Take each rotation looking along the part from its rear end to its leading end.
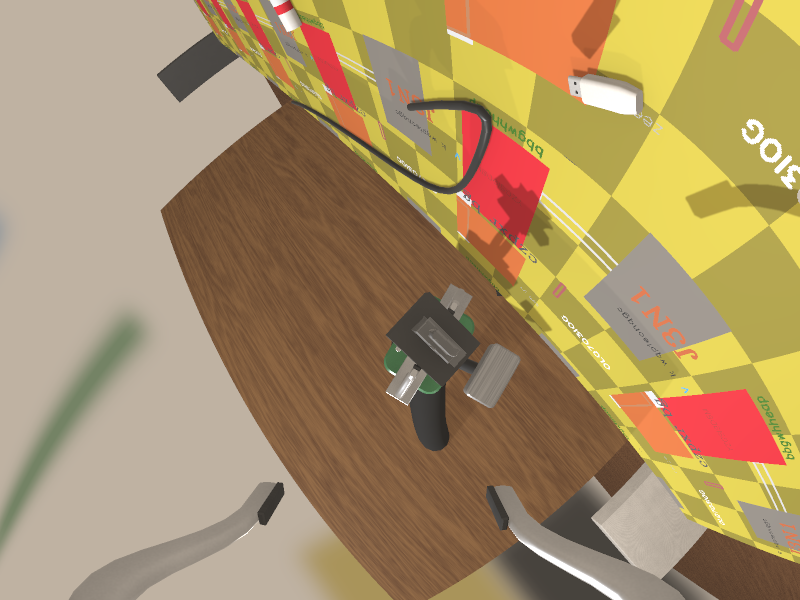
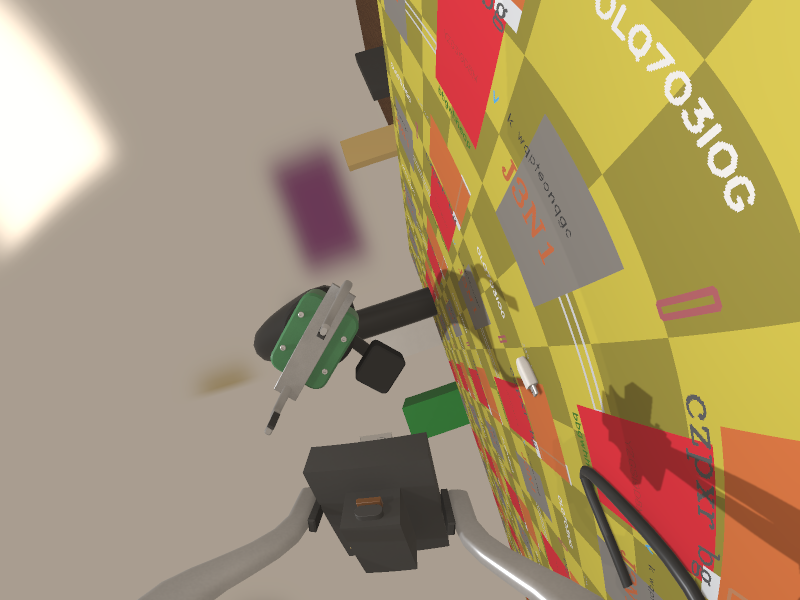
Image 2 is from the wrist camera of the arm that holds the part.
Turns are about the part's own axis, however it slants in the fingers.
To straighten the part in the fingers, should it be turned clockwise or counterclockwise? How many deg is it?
Clockwise, 12°

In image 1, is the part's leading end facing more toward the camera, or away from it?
Toward

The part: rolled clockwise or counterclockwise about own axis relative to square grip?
Counterclockwise
